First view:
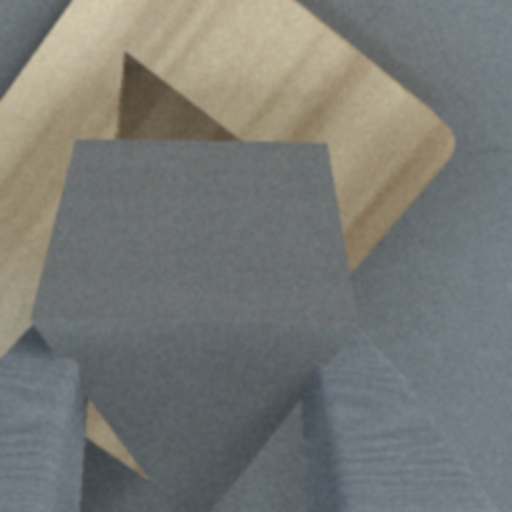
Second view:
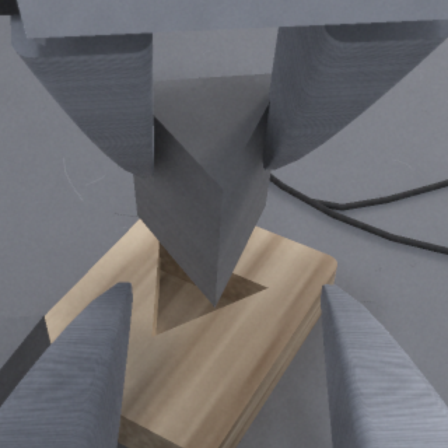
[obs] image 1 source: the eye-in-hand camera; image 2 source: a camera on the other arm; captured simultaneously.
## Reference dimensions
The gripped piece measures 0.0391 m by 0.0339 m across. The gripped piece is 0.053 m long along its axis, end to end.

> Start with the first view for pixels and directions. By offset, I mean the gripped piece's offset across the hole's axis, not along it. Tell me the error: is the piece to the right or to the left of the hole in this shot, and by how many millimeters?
To the right, 3.9 millimeters
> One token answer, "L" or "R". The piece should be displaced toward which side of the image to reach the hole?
L
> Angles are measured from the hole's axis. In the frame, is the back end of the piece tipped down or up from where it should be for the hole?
down
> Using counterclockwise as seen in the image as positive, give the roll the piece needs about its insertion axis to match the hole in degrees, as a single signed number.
-37
